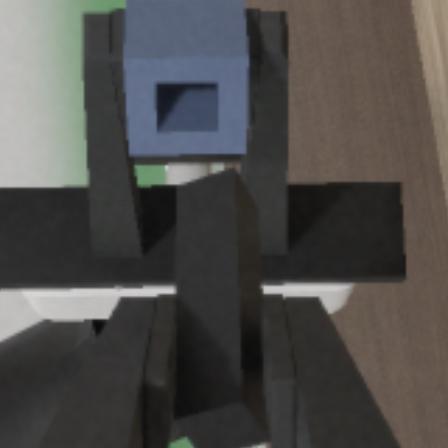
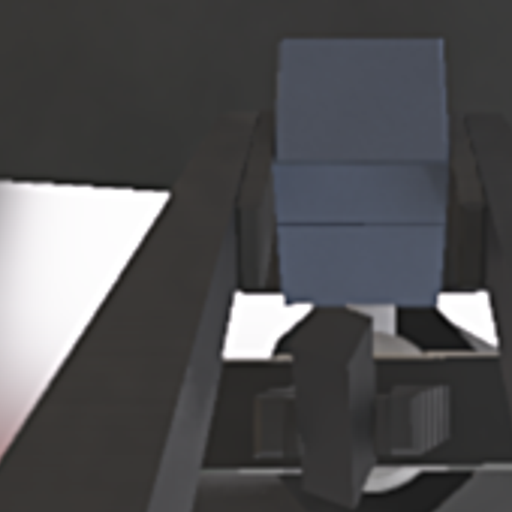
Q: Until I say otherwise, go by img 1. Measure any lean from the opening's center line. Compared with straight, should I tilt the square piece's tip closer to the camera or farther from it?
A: Farther from the camera.
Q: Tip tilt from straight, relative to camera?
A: 2° toward the camera.
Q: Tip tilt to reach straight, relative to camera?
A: 2° away from the camera.
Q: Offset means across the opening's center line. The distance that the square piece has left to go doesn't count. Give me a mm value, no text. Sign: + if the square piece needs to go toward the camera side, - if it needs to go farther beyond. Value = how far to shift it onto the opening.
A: -2.6
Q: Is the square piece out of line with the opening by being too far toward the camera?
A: Yes
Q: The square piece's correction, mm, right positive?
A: -3.8 mm
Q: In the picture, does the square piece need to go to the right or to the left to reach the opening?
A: It needs to go to the left.
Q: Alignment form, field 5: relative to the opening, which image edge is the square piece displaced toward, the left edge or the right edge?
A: Right edge
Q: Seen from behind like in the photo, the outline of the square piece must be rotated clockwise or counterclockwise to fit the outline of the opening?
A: clockwise
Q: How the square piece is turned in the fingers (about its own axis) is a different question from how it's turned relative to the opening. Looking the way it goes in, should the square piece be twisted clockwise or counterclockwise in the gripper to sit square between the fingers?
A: It should be twisted clockwise in the gripper.
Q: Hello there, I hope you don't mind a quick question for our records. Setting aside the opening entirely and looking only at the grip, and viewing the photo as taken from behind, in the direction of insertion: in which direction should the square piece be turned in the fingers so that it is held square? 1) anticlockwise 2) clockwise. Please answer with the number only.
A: 2
